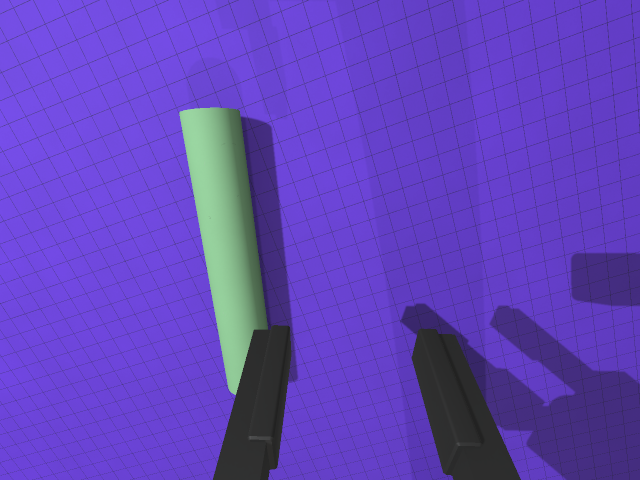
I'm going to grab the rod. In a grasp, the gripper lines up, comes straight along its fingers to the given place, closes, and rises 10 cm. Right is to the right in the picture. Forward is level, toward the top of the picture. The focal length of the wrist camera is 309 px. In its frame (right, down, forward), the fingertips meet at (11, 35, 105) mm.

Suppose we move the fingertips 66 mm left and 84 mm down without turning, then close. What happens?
It's held firmly, and lifts cleanly.
